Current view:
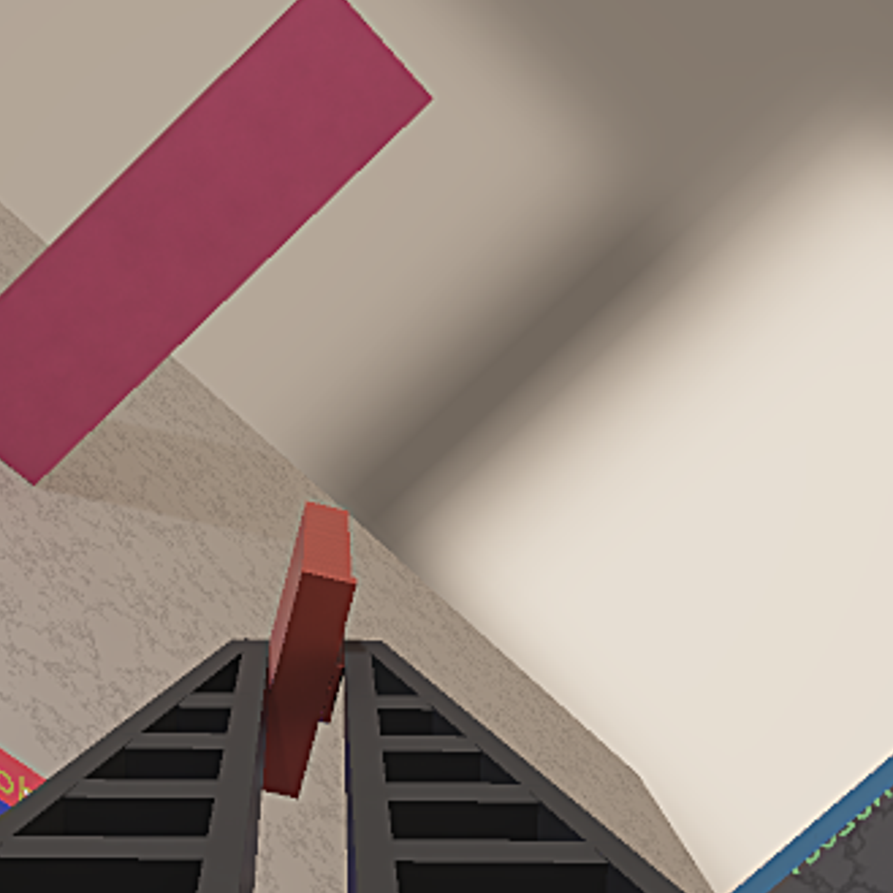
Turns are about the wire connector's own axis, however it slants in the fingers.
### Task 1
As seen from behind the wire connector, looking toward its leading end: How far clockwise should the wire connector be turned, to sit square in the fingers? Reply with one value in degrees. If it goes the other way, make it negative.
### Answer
-13

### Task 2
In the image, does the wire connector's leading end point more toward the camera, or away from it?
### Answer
Away
